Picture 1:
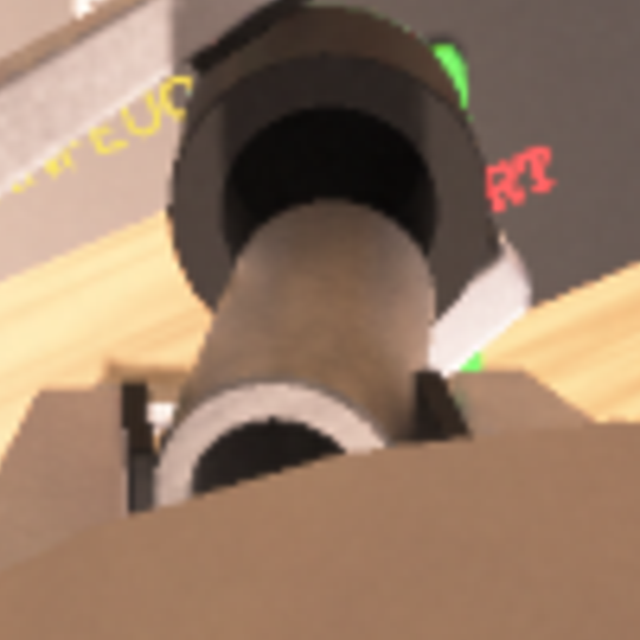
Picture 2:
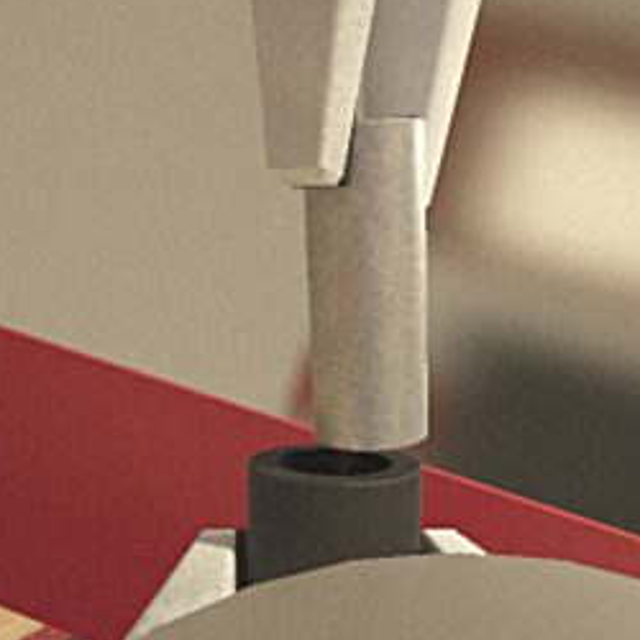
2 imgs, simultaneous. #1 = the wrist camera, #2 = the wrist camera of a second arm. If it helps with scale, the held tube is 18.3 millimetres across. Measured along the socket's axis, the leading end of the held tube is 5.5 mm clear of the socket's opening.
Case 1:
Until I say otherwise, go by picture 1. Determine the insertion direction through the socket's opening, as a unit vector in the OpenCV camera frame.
[0.10, -0.26, 0.96]
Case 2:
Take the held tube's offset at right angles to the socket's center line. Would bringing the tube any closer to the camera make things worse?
No
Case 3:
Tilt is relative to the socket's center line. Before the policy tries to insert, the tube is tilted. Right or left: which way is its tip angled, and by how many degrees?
Right, 6 degrees
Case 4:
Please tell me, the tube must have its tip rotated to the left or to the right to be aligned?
To the left.
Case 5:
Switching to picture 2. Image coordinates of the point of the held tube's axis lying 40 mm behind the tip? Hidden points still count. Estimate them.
(363, 180)
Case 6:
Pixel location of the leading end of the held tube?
(370, 433)
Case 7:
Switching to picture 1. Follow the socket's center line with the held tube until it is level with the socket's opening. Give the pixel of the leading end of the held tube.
(330, 281)
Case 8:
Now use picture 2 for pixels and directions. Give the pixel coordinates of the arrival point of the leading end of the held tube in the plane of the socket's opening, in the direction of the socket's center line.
(369, 466)
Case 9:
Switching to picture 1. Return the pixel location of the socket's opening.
(328, 211)
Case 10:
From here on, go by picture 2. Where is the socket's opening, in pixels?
(333, 461)
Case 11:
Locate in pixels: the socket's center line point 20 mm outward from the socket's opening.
(336, 343)
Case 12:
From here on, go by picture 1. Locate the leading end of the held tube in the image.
(332, 299)
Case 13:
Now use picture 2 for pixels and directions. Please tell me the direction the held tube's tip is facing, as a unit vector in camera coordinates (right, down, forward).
[0.06, 0.96, 0.28]
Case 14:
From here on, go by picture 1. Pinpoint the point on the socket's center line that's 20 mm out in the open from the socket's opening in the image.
(332, 275)
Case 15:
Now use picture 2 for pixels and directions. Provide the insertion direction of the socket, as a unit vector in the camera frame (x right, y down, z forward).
[0.00, 0.98, 0.20]
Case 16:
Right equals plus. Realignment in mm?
-6.0 mm
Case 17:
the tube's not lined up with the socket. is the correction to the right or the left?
to the left
